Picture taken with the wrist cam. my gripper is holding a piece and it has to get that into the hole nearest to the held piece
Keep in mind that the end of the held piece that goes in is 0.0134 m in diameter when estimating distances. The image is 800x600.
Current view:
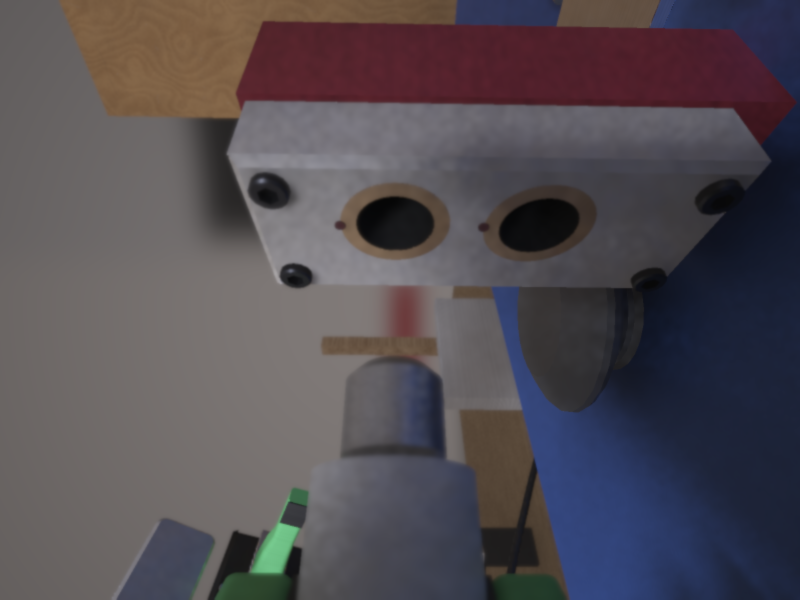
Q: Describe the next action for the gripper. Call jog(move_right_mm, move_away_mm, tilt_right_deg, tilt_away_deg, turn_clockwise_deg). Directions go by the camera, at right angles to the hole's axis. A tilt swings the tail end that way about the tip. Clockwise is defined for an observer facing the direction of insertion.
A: jog(-0.2, 0.0, 0, 0, 0)
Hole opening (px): (395, 225)
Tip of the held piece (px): (394, 370)
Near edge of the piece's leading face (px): (394, 356)
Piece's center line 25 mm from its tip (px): (392, 581)
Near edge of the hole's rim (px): (395, 195)
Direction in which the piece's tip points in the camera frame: [0.00, -0.84, 0.55]
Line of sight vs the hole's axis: 47°
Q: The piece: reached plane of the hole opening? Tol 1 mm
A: No
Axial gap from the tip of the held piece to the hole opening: 28.0 mm
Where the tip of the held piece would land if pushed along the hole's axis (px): (396, 225)
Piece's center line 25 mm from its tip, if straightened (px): (392, 581)
